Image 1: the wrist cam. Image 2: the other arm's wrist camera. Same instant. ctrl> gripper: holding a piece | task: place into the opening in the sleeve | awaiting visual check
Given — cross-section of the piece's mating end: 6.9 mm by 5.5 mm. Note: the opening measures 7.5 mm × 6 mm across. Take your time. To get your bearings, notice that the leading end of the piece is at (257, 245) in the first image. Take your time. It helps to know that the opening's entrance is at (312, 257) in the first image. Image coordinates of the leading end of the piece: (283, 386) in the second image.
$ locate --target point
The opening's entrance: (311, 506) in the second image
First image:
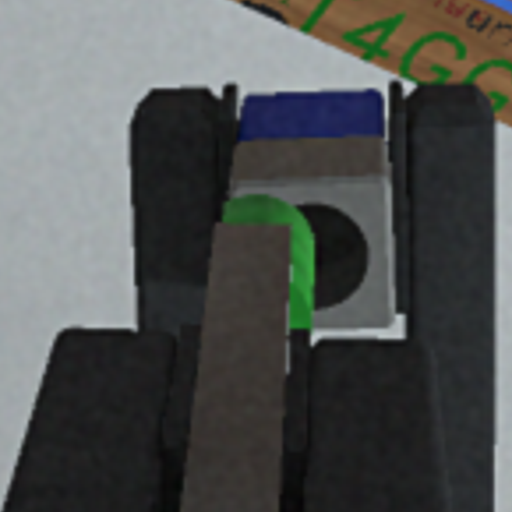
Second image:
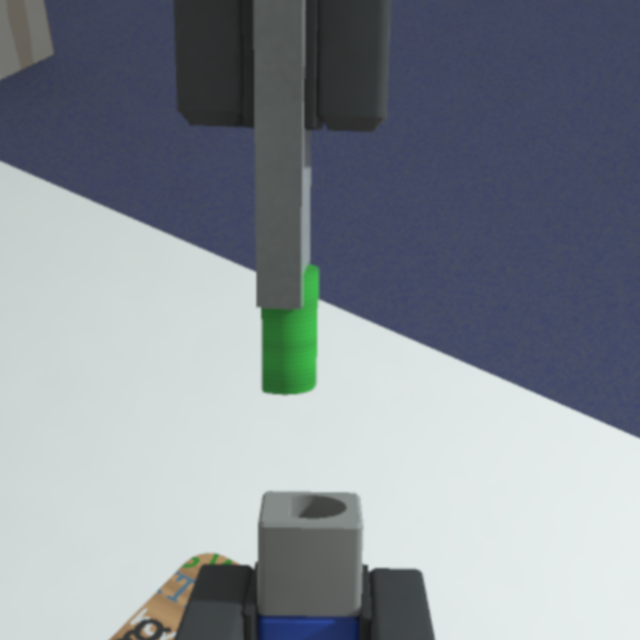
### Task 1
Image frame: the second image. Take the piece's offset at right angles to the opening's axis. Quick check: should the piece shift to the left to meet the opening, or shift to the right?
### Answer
It should shift to the right.
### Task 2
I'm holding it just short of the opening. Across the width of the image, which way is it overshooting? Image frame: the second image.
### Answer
To the left.
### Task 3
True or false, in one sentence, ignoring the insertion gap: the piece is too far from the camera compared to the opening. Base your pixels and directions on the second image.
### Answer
True, it is too far from the camera.
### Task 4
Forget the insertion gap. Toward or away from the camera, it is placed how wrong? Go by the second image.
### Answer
Too far away from the camera
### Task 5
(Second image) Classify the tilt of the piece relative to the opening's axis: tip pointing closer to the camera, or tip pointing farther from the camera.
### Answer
Farther
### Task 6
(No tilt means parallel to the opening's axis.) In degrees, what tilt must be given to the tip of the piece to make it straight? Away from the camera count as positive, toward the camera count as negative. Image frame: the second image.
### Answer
-3.6°
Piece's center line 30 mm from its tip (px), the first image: (239, 471)
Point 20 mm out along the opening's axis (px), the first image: (309, 365)
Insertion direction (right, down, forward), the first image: [0.01, -0.33, 0.94]
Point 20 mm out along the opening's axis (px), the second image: (314, 312)
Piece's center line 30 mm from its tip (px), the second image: (284, 69)
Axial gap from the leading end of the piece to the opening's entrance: 11.6 mm
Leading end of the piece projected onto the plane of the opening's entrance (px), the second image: (283, 491)
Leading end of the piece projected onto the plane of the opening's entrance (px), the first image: (262, 190)
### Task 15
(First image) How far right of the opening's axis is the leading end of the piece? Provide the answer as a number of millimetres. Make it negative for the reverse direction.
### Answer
-3.6
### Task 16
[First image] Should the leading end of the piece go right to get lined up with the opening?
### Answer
Yes
